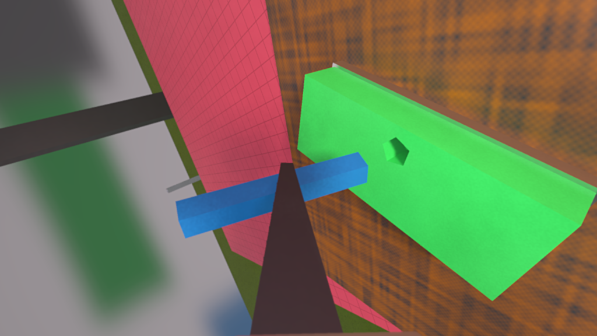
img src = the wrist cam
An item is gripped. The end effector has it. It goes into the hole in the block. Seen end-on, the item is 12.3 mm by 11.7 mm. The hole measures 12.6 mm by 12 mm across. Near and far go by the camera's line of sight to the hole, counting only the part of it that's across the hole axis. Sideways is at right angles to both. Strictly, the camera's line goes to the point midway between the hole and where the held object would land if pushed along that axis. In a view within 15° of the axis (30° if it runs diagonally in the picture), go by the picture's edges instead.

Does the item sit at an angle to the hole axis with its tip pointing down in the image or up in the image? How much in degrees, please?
13 degrees down
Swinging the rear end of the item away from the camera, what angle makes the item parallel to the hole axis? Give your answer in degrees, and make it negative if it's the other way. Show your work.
If it were straight, the item would be seen about 47° from end-on
It's seen about 62° from end-on
Its rear end leans 62 - 47 = 15° farther from the camera, so its tip points closer to the camera
Answer: -15
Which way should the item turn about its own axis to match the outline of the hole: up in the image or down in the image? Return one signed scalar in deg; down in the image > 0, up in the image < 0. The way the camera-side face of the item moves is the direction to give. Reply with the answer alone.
+11
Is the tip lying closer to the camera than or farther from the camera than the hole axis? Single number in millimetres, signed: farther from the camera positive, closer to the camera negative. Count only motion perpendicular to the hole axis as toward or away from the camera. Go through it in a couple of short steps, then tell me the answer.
Tip at (360, 167), hole at (395, 151)
Gap along the axis ≈ 18.0 mm
Pushed straight in, it lands at (387, 151)
Its miss has a component of 7.0 px farther from the camera
Scale that way ≈ 1.89 px/mm
Offset = 7.0 / 1.89 = 3.7 mm
Answer: +3.7
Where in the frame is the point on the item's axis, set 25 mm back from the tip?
(301, 184)
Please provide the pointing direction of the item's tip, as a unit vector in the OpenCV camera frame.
[0.93, -0.25, 0.28]
